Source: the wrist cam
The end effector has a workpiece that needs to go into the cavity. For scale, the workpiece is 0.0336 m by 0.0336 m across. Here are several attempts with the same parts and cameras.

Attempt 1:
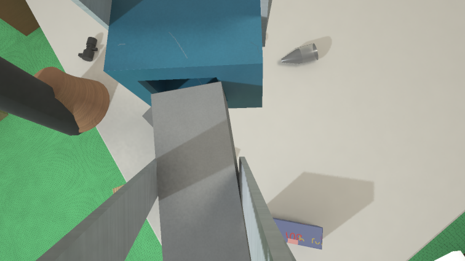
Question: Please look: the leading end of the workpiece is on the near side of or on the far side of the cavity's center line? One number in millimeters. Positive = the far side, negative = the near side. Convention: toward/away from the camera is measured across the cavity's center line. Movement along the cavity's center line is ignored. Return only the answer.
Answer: 0.5
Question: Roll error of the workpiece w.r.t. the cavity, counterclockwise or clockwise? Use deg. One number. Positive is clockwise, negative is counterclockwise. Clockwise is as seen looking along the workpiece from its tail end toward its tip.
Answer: 1
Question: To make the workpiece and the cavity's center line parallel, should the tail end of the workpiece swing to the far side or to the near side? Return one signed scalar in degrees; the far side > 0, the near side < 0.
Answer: 5
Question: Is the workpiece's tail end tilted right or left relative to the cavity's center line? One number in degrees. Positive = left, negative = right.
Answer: -8
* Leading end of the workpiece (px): (192, 99)

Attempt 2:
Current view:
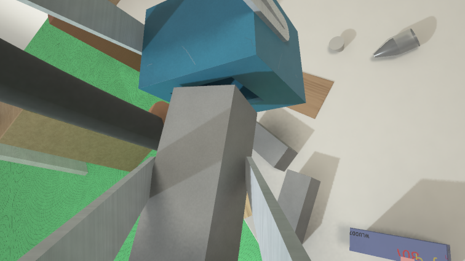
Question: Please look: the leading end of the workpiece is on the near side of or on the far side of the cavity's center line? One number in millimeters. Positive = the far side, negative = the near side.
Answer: -10.0
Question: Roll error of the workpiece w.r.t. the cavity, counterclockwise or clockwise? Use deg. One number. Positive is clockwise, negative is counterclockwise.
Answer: 7
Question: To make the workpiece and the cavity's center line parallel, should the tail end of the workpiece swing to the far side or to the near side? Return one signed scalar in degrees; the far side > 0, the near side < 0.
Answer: 3
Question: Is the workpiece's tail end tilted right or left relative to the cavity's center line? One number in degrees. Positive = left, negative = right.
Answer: 10
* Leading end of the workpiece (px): (217, 100)

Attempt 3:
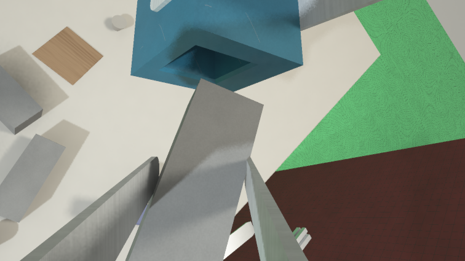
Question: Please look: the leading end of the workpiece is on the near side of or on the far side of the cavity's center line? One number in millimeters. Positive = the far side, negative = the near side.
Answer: 4.2
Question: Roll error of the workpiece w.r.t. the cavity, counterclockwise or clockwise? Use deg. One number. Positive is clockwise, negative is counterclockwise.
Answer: -21
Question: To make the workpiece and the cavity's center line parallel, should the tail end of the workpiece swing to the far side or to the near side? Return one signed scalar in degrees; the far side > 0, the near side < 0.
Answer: 13
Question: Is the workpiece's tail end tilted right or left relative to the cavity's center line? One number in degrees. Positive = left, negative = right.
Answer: 17
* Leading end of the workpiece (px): (223, 104)

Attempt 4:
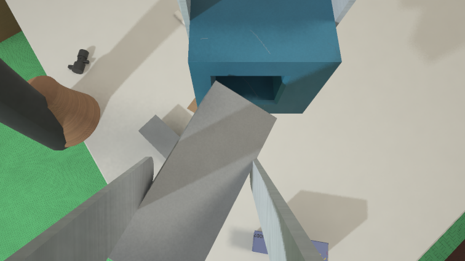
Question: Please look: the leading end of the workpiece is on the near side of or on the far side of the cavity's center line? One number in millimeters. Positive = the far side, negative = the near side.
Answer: -4.9
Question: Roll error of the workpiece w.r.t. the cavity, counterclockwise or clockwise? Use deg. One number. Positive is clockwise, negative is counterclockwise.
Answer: 14
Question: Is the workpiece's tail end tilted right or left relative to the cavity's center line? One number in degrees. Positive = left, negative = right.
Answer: 29
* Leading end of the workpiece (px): (237, 106)

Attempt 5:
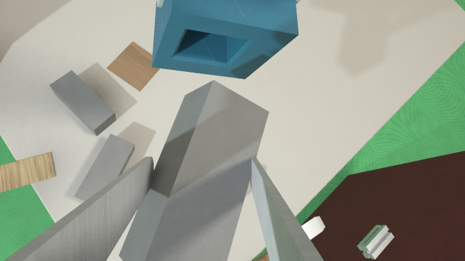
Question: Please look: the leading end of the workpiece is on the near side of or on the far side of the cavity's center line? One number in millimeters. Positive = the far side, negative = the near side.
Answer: -8.8
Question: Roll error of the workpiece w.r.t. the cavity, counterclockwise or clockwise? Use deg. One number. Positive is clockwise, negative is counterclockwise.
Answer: 10
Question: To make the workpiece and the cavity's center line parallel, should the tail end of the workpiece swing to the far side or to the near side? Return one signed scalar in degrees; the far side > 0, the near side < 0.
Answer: 6
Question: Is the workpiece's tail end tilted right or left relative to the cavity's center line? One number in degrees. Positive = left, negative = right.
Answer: 18
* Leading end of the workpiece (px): (225, 102)

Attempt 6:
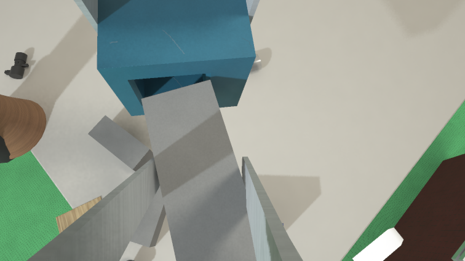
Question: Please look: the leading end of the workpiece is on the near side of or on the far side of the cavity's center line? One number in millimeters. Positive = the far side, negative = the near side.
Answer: 0.1
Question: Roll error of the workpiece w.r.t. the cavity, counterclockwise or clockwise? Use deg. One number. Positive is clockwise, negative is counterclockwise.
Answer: -4
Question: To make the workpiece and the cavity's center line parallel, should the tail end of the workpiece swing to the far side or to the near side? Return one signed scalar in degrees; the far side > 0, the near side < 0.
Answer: 5
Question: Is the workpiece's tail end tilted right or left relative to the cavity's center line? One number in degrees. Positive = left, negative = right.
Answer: -9
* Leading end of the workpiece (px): (180, 102)

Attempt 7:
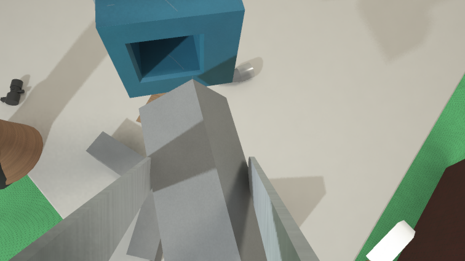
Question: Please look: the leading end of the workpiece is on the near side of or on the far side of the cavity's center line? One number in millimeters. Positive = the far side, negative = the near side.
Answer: 4.1
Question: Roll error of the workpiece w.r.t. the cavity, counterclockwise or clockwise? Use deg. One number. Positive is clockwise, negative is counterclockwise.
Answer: -33
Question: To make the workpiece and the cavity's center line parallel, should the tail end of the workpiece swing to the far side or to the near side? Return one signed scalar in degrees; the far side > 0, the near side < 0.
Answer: 0
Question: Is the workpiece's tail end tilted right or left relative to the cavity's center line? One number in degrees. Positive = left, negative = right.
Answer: -4
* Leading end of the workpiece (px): (184, 102)

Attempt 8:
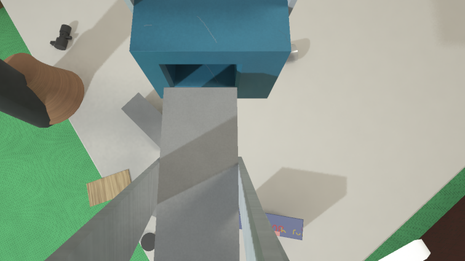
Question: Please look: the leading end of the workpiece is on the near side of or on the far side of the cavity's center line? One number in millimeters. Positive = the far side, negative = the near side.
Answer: 0.0
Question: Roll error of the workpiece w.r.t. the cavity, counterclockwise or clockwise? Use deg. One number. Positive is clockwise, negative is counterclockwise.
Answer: 0
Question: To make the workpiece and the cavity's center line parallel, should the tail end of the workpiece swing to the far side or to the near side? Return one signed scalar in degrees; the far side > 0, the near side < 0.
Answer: 0
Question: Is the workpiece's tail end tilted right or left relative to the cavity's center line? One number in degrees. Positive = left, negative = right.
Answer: 0
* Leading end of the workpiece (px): (202, 97)
